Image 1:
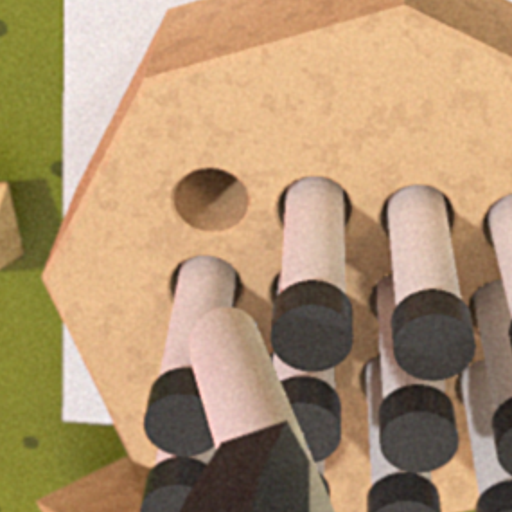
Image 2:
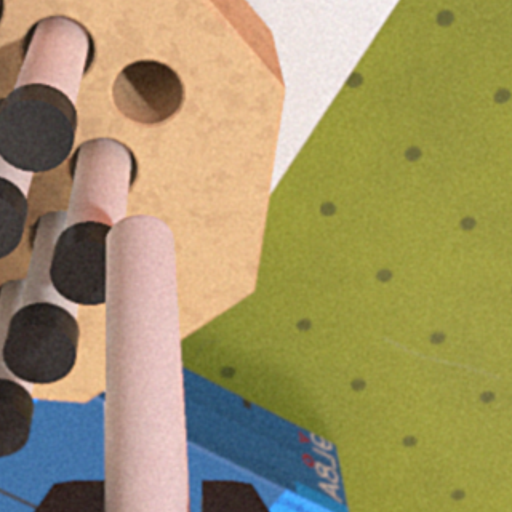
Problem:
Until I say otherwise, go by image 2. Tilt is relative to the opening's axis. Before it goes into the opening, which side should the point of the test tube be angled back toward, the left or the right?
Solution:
It should be angled back toward the right.

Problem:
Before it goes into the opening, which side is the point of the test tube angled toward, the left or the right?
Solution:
It's angled toward the left.

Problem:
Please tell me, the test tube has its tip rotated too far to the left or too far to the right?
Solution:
Too far to the left.

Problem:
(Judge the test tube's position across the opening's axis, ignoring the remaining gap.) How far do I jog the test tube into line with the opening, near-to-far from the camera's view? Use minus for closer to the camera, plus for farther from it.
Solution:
-4.9 mm

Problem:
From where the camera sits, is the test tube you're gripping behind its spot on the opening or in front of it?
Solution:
Behind

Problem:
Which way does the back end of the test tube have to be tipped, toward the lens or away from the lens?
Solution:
Toward the lens

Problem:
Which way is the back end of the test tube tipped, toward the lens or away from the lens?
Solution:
Away from the lens
